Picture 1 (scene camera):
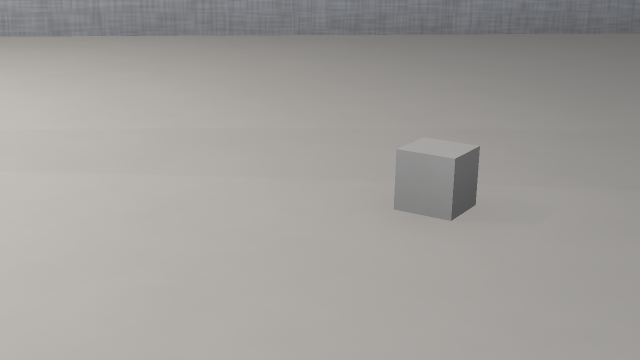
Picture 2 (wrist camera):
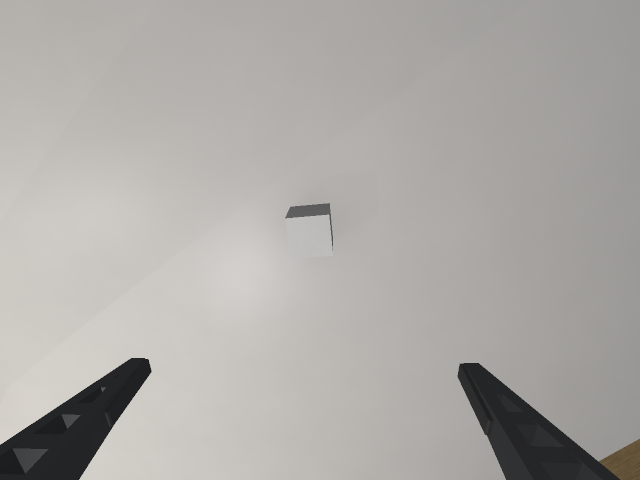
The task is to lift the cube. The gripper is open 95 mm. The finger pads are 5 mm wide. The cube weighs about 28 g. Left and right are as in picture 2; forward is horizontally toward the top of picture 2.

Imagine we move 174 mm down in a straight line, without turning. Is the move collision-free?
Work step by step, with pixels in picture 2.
Path of the gripper's tip: [301, 367] to [321, 210]
Height above the table: 168 mm to -6 mm
After 168 mm, a finger hits the table at [382, 209].
Answer: No
